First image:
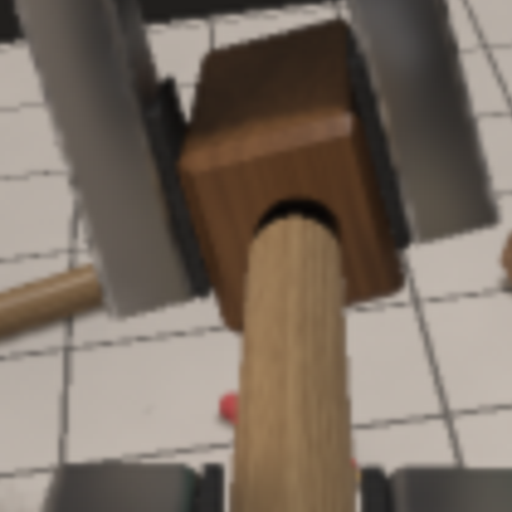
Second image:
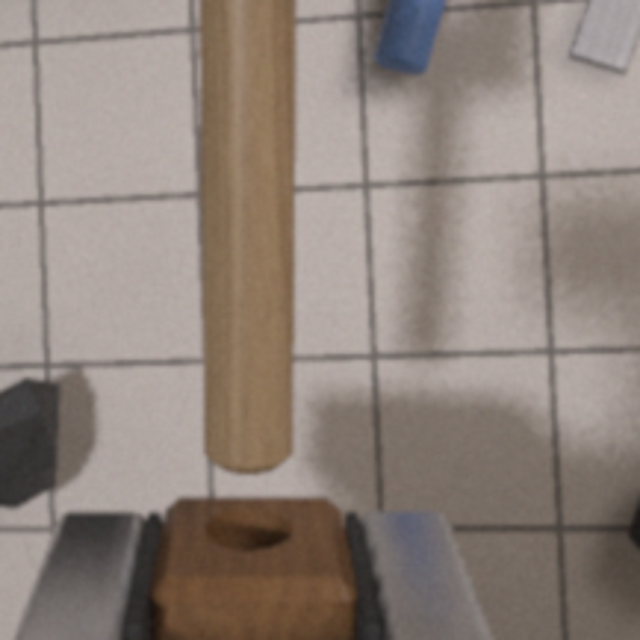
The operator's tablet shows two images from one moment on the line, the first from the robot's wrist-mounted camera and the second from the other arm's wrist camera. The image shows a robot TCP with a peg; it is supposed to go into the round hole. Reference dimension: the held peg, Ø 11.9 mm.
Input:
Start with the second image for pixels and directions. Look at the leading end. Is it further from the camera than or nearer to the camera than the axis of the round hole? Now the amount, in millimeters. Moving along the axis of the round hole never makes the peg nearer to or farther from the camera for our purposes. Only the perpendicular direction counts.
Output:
2 mm nearer
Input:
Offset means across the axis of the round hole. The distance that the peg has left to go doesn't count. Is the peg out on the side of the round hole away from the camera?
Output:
No
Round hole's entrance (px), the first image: (298, 238)
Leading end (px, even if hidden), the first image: (295, 256)
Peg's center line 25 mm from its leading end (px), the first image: (294, 339)
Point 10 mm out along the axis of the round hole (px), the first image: (298, 267)
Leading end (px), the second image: (248, 461)
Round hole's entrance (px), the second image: (248, 529)
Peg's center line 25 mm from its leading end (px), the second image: (248, 278)
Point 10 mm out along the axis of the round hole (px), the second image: (248, 460)
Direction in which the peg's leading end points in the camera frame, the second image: [0.00, 0.98, 0.19]
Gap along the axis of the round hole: 11 mm
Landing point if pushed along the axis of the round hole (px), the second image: (248, 535)
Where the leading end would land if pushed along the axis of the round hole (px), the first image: (295, 226)
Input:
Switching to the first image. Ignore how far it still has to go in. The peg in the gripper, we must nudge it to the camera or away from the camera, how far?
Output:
Away from the camera, 2 mm.
